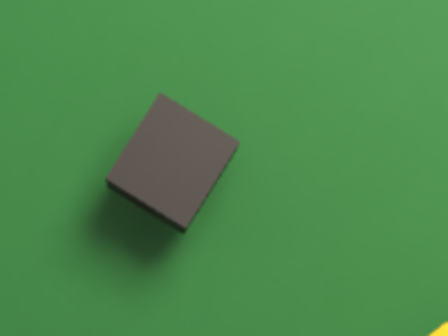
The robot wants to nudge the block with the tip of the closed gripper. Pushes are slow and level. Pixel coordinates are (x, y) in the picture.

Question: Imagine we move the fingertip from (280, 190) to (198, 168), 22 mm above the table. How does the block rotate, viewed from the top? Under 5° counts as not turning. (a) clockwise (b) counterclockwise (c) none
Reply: c
